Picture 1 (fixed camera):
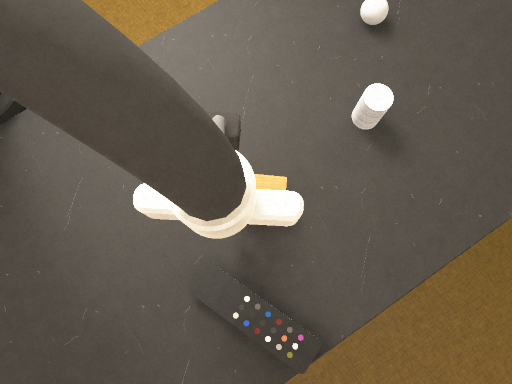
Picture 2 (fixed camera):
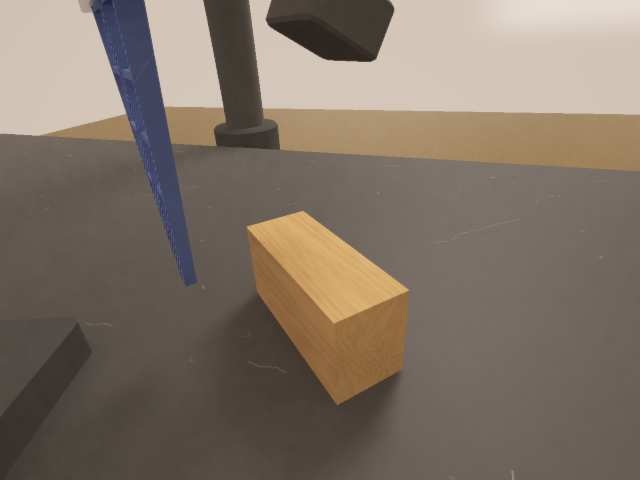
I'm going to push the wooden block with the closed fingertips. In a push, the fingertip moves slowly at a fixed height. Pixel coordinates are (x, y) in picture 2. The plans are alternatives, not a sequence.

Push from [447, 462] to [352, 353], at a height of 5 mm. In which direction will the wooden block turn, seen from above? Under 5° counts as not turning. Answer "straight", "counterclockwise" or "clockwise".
straight

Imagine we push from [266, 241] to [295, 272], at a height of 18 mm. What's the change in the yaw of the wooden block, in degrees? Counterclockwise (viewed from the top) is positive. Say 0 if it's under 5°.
0

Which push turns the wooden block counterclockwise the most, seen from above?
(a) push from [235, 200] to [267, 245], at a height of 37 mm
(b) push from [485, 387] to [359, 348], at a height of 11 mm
(a)

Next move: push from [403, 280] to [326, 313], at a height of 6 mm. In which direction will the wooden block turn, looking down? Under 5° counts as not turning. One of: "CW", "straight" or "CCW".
straight

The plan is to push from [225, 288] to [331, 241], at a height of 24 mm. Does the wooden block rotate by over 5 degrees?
Yes

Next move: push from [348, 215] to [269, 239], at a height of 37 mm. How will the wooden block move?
It slides, and turns counterclockwise by about 30° (seen from above).

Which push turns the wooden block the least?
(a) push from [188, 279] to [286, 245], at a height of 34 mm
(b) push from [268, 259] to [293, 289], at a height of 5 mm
(b)

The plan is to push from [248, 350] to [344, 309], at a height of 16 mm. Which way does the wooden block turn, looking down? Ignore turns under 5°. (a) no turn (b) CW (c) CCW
c
